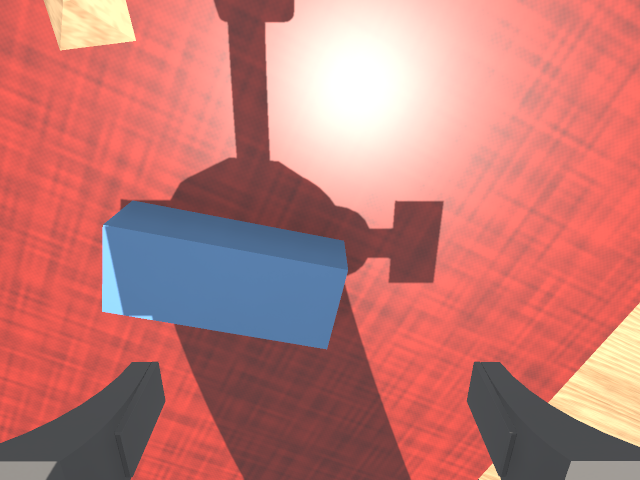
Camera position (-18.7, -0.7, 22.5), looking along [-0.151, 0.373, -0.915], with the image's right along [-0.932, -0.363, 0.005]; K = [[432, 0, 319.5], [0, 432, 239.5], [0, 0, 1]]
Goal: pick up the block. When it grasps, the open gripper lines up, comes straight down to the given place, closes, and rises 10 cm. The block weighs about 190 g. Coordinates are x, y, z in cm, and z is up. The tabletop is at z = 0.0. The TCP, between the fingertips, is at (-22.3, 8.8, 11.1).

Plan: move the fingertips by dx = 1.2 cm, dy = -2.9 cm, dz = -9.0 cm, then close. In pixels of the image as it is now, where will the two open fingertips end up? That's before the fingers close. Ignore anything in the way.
(210, 204) and (417, 204)

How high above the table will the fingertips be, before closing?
2.1 cm

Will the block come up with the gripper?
No
